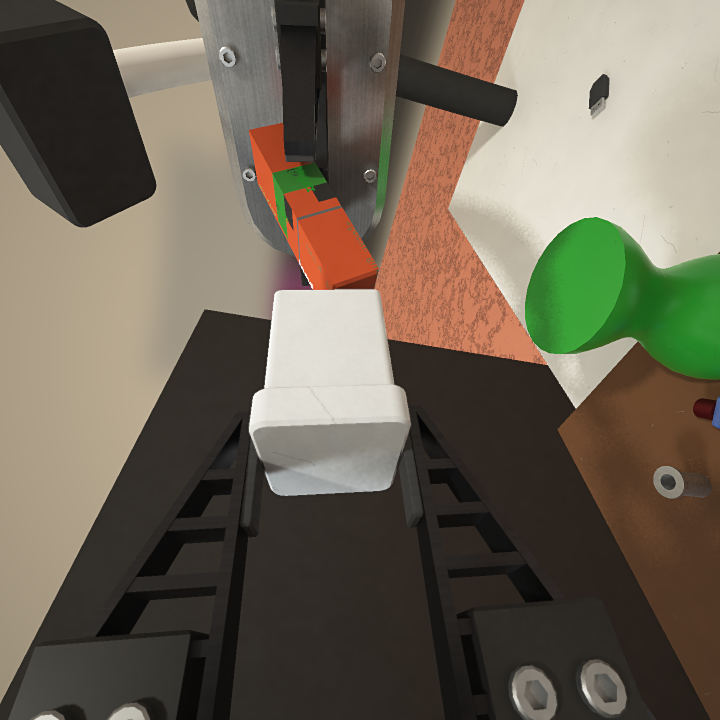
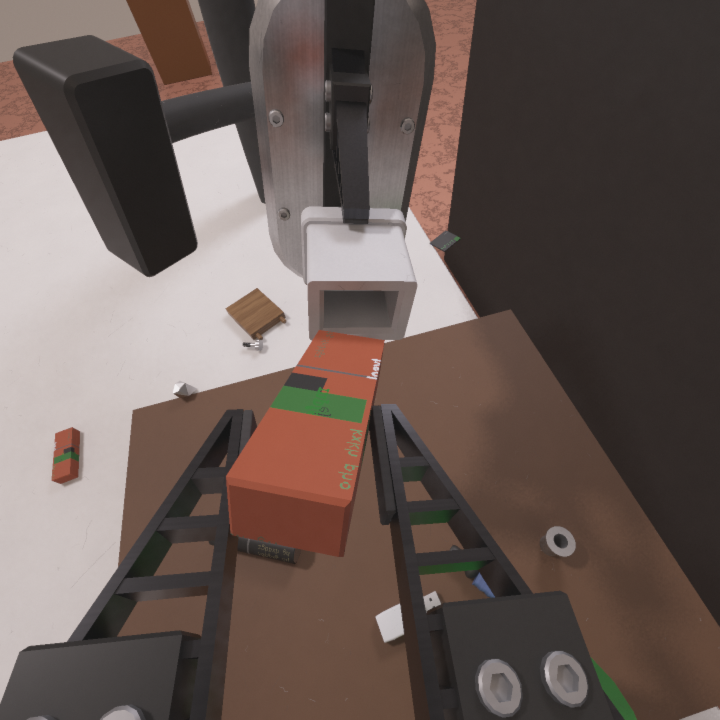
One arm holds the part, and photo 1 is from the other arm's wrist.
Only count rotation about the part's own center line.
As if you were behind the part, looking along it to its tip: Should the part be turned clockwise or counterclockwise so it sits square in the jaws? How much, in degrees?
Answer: Counterclockwise, 3.9 degrees
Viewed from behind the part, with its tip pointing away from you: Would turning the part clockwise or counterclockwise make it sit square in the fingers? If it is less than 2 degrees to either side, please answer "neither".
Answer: Counterclockwise
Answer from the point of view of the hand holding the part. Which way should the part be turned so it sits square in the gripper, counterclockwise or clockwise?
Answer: Counterclockwise
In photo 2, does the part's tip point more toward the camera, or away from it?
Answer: Away
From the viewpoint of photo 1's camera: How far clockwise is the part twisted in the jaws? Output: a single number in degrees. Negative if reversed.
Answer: -3.9
